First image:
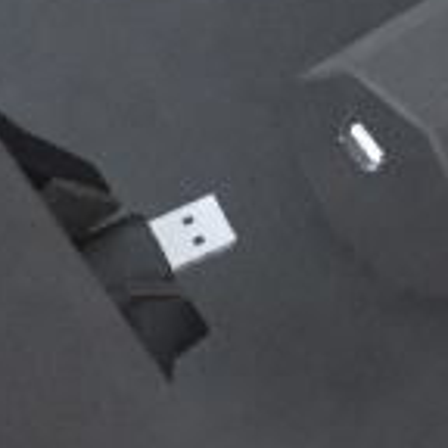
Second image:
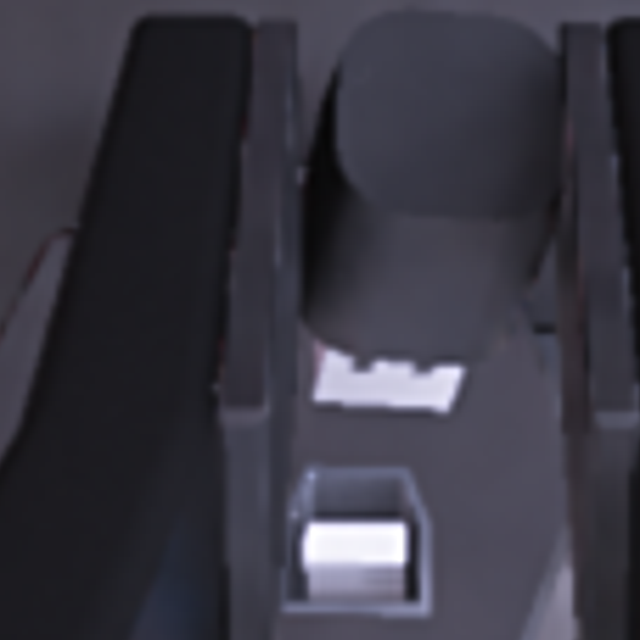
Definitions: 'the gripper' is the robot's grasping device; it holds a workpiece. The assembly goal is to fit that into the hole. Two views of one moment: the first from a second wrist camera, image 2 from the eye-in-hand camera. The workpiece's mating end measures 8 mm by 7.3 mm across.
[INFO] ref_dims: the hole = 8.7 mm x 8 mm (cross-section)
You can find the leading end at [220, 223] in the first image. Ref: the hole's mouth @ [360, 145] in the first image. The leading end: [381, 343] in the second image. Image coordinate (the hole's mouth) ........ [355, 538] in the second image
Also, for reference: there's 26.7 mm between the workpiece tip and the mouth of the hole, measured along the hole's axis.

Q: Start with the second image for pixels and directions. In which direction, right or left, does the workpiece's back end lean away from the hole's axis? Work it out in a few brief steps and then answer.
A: Leading end at [381, 343]
30 mm back along its center line: [452, 115]
If it were straight, that would be at [374, 115]
The difference has a component of 77.7 px right
At about 19.06 px/mm, that's 77.7 / 19.06 = 4.1 mm
Its back end leans asin(4.1 / 30) = 8° that way, so its leading end points left
So: Right

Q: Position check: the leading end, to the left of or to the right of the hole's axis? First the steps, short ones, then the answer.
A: Leading end at [381, 343], hole at [355, 538]
Gap along the axis ≈ 26.7 mm
Pushed straight in, it lands at [385, 503]
Its miss has a component of 32.3 px right
Scale that way ≈ 15.05 px/mm
Offset = 32.3 / 15.05 = 2.1 mm
So: Right

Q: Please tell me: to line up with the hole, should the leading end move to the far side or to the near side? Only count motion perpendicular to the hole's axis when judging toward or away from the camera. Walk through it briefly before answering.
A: The second image: leading end at [381, 343], hole at [355, 538]
The first image: leading end at [220, 223], hole at [360, 145]
Let g be the gap along the axis, d the offset away from the second image's camera, and s the offset to the right in the second image
s ≈ 2.1 mm
In the second image it looks 10.4 mm out along the axis: 0.31 g + 0.95 d - 0.02 s = 10.4
In the first image it looks 24.5 mm out along the axis: 0.87 g + 0.48 d + 0.1 s = 24.5
Solving: g = 26.7 mm, d = 2.3 mm
So: Near side
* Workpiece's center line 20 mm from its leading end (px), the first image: [106, 275]
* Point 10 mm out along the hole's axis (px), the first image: [313, 176]
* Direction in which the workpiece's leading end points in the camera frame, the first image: [0.87, -0.40, 0.28]
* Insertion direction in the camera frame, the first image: [0.80, -0.51, 0.31]
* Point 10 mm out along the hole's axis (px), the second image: [352, 483]
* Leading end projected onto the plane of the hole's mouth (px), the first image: [348, 141]

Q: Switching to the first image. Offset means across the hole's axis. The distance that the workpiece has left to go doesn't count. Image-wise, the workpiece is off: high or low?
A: High

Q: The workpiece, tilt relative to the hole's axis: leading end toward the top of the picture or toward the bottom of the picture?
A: Down
